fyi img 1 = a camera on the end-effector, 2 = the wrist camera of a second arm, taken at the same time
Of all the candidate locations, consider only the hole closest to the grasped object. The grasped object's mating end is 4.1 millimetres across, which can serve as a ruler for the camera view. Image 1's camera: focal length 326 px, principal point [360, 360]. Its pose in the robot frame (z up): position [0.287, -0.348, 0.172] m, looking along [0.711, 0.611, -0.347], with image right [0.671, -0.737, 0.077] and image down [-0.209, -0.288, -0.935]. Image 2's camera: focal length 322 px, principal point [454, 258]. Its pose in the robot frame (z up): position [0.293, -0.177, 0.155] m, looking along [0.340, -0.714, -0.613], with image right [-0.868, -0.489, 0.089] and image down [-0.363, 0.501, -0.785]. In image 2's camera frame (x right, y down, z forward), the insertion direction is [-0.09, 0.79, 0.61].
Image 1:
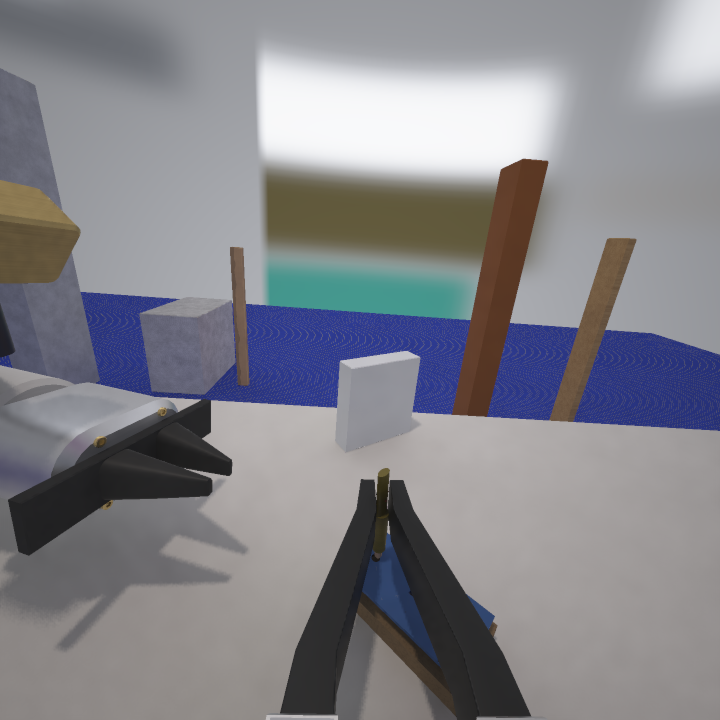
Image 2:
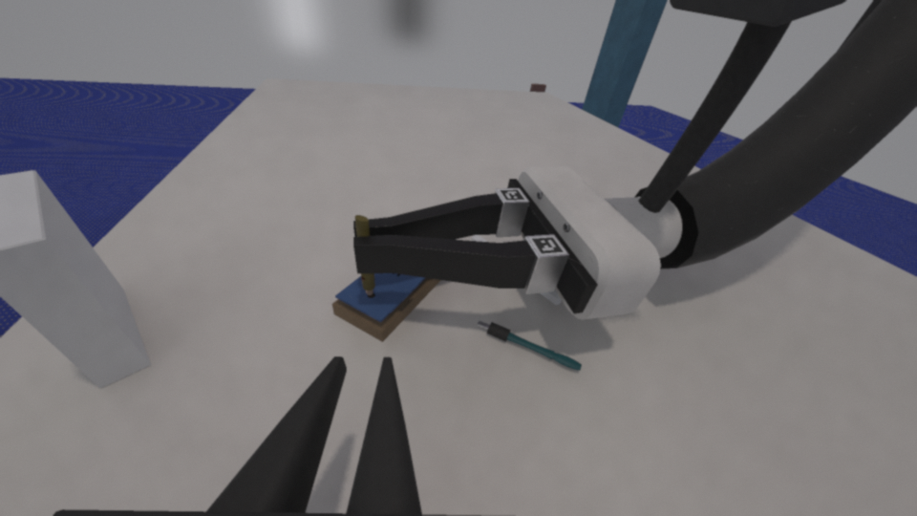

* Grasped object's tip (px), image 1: [377, 556]
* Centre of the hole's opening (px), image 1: [375, 557]
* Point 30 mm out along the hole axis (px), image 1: [381, 513]
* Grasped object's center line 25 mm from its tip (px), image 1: [380, 519]
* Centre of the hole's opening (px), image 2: [371, 295]
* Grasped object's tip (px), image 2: [369, 293]
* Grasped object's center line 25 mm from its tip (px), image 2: [366, 262]
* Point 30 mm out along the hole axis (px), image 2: [367, 255]
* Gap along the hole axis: 0.2 mm
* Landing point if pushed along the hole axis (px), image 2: [369, 294]
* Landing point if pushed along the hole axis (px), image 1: [377, 556]
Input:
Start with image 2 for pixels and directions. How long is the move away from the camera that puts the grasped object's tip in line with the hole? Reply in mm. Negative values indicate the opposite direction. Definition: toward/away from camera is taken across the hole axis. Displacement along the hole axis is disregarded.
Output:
-1.2
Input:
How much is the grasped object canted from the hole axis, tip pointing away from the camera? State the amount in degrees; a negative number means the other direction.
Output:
2
